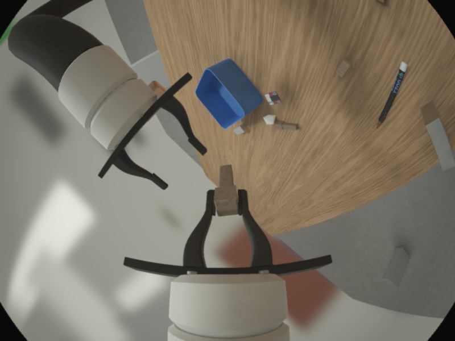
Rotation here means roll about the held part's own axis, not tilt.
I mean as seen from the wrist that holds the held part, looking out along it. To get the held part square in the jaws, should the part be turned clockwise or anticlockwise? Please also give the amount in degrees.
clockwise, 8 degrees
